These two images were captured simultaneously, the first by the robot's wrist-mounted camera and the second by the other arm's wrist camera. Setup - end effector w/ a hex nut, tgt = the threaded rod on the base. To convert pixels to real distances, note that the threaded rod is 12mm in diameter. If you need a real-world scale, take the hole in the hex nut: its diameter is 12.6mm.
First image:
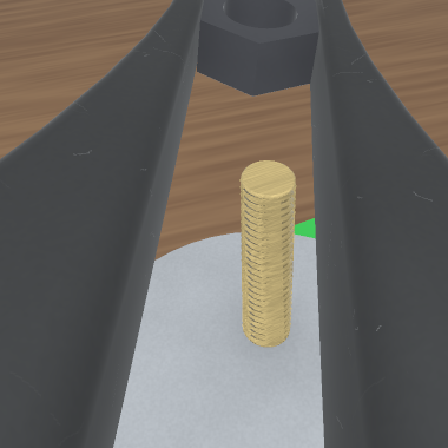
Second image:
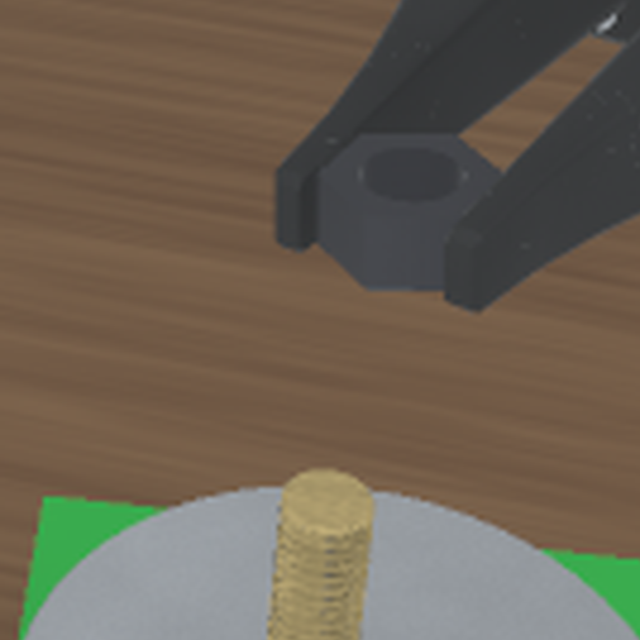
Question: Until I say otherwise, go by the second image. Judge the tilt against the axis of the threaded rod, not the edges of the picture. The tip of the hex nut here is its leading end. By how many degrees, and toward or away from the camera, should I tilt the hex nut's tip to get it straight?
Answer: 3 degrees, away from the camera.
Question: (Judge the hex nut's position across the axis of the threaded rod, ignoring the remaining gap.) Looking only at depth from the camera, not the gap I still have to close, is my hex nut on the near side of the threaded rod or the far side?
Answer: It's on the far side.
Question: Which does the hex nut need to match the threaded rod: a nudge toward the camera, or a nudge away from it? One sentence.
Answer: It needs a nudge toward the camera.
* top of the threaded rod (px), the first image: (268, 177)
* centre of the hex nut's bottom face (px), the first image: (253, 61)
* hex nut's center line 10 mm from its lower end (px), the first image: (260, 11)
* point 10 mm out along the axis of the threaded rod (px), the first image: (268, 139)
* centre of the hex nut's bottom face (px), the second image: (410, 247)
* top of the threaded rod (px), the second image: (328, 499)
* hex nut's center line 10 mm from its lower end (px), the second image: (411, 175)
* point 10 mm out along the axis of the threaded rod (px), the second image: (335, 436)
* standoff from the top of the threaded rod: 34.2 mm
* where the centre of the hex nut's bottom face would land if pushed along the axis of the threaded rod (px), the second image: (383, 468)
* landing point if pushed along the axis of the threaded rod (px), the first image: (254, 207)
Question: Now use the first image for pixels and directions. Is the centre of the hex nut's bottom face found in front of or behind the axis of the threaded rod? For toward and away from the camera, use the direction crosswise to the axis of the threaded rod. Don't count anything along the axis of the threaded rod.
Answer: in front
